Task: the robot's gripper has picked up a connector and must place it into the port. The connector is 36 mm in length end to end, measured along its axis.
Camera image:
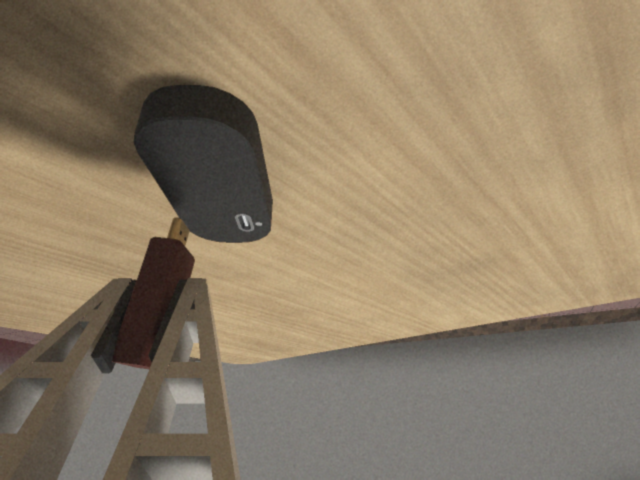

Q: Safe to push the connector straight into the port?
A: No. Swing the connector's back end 5.6° right and 4.9° closer to the camera, pivoting on its tip. Move the connector 17 mm right and 8 mm farther from the camera. Then push it straight in.
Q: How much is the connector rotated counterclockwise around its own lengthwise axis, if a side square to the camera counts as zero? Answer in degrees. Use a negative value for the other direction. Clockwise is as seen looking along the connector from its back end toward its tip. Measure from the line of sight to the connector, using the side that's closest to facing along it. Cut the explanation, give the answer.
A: 25.0
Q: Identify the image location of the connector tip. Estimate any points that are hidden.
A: (181, 224)
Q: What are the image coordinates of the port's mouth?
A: (244, 222)
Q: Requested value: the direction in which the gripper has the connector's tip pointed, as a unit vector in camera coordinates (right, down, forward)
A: [0.12, -0.90, 0.41]
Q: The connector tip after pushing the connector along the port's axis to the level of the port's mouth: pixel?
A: (186, 199)
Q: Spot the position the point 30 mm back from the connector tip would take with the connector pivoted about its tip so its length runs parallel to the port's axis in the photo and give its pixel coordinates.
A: (160, 337)
